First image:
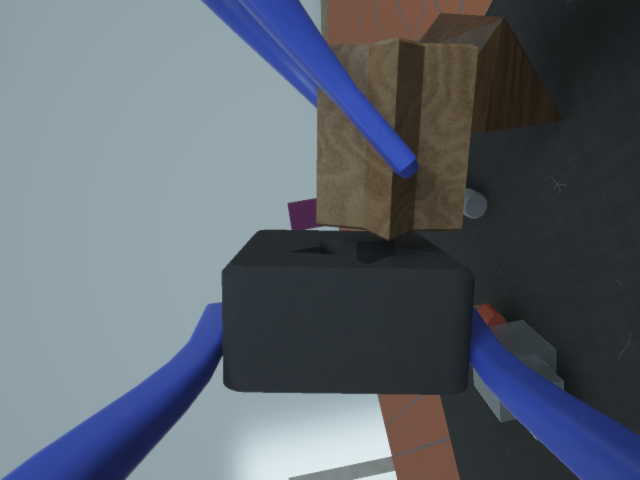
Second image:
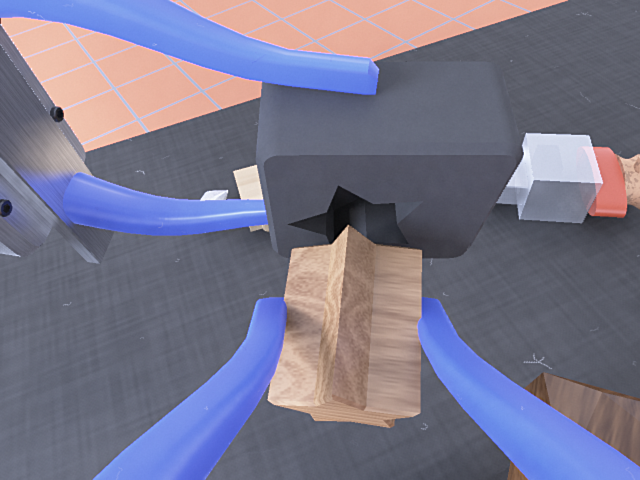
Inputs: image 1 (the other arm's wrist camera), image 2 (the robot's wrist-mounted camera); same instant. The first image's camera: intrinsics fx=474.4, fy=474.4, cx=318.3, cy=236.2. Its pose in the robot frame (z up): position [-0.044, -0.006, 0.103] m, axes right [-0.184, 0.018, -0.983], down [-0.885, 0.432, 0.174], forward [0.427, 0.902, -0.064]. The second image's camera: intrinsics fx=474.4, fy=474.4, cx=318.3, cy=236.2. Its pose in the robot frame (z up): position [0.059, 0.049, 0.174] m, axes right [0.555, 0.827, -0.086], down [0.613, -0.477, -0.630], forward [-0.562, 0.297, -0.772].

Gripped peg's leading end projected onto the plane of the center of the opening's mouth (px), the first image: x=386, y=249
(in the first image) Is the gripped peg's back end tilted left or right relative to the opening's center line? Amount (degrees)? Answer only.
0°
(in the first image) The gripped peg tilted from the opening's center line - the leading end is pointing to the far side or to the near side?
Far side
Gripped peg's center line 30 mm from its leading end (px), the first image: x=394, y=83
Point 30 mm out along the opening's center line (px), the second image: x=363, y=347
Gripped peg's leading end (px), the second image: x=357, y=256
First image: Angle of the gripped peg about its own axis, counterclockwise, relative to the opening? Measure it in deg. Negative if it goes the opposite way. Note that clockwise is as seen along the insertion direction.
-7
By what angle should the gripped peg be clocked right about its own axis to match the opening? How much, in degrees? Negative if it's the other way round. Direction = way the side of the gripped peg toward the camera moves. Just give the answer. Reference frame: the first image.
7
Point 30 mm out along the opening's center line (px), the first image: x=364, y=112
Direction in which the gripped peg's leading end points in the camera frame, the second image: [0.11, -0.87, 0.49]
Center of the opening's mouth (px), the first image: x=360, y=248
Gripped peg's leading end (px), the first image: x=387, y=223
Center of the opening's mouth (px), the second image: x=357, y=224
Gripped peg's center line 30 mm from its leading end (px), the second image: x=347, y=380
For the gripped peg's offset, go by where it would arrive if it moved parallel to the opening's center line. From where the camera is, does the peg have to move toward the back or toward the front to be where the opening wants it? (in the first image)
front
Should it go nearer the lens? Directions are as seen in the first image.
Yes
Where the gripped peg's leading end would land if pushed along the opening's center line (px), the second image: x=356, y=236
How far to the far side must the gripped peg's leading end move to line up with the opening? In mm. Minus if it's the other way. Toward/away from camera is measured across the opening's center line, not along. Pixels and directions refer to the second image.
-6
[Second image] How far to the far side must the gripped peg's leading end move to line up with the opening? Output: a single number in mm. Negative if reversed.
-6
